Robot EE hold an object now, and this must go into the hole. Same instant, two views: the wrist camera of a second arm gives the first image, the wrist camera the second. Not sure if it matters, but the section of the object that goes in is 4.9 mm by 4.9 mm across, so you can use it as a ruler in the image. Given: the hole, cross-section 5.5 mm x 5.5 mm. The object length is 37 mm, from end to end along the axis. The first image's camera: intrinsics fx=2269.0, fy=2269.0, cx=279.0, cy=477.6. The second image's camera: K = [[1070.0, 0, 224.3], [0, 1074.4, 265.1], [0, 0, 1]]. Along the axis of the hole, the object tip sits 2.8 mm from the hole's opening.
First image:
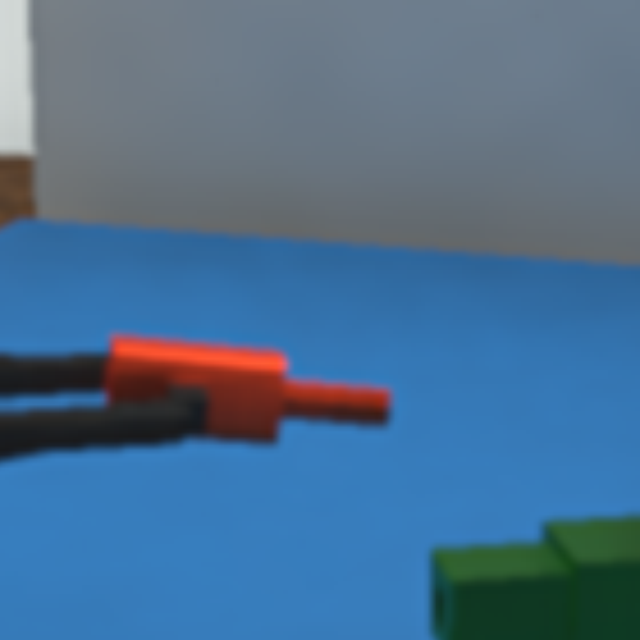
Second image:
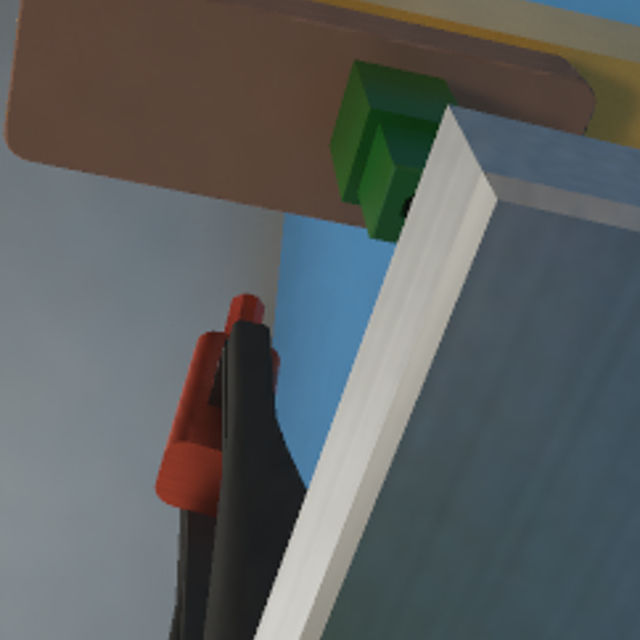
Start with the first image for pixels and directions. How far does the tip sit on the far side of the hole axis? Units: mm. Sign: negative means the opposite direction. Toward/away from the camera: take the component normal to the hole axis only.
10.8
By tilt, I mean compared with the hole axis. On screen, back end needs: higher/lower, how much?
Lower, 8°
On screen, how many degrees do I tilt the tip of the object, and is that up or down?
8°, up
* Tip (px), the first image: [388, 408]
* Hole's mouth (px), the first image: [439, 607]
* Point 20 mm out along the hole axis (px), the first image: [285, 618]
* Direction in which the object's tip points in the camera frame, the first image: [0.99, 0.08, 0.13]
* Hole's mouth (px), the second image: [421, 211]
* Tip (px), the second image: [247, 307]
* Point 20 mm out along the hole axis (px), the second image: [447, 281]
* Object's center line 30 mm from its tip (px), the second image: [217, 442]
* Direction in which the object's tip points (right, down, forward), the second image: [0.14, -0.51, 0.85]
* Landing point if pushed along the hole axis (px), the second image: [247, 297]
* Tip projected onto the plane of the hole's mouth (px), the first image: [408, 407]
